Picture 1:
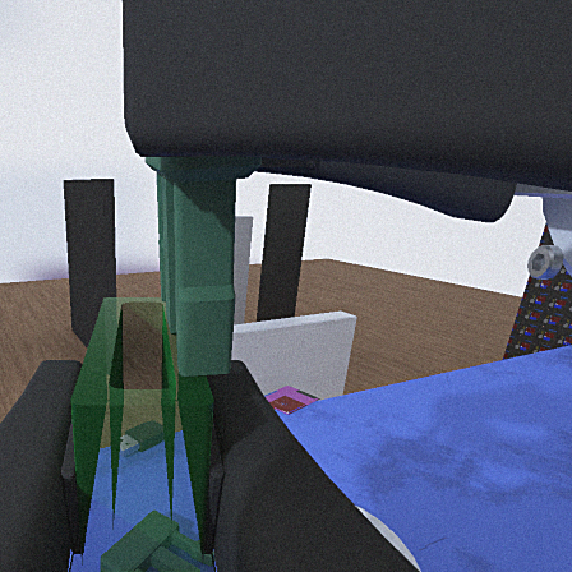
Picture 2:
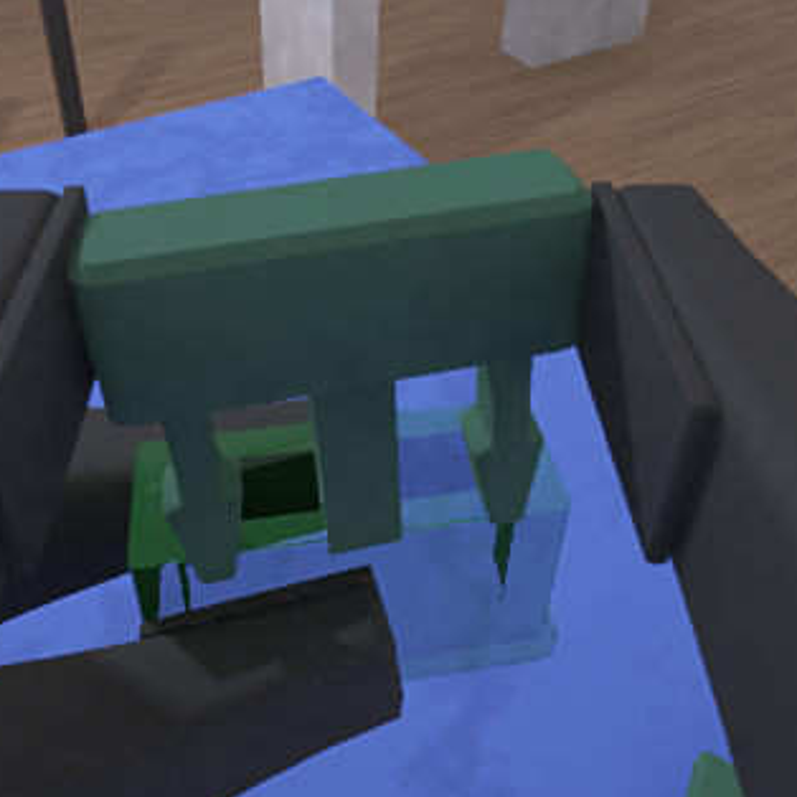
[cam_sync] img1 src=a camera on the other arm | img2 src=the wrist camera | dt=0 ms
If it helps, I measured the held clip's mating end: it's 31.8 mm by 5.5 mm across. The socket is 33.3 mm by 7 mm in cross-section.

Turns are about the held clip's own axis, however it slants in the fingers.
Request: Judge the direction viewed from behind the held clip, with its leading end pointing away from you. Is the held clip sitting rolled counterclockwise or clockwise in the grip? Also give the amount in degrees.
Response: 9° counterclockwise

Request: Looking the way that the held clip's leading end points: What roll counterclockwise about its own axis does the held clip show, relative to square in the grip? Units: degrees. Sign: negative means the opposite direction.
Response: 9

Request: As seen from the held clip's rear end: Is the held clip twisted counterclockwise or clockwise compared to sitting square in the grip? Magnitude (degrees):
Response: 9° counterclockwise

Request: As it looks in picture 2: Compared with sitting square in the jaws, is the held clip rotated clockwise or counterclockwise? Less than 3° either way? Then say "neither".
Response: counterclockwise

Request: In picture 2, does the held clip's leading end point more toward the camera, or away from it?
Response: away
